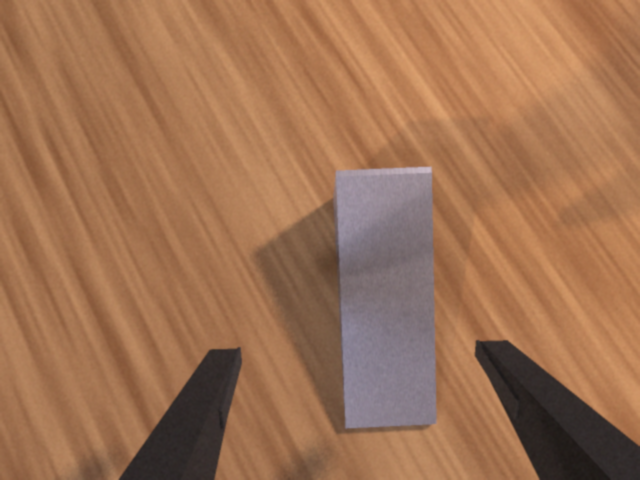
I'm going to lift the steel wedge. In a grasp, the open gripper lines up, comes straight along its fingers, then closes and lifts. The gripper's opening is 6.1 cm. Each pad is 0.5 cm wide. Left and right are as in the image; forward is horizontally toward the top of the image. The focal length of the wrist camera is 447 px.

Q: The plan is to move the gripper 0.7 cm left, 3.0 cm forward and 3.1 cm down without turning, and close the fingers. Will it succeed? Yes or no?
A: No

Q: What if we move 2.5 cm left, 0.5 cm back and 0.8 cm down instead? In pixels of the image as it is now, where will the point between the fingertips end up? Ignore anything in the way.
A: (265, 370)

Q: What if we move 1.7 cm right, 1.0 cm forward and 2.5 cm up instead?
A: (446, 306)

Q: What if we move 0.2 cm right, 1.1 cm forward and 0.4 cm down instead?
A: (365, 311)

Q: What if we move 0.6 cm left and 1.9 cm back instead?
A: (337, 427)

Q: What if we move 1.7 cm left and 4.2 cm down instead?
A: (299, 347)
